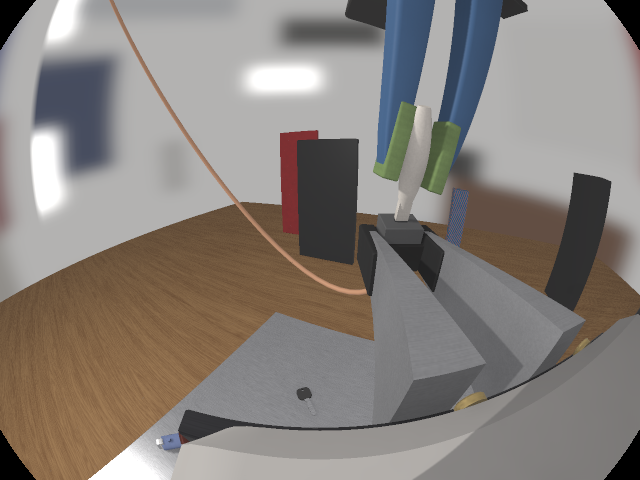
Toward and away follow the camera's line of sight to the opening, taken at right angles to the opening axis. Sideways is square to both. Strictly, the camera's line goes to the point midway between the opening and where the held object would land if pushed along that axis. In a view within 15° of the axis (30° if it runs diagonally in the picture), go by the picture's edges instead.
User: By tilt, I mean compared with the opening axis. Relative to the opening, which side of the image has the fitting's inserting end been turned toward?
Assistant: Left

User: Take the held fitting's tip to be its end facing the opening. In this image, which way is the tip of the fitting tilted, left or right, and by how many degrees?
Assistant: Left, 4 degrees

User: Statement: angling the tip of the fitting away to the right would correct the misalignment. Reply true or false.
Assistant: true

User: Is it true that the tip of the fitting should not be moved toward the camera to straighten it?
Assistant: No

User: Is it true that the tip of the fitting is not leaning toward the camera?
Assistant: Yes
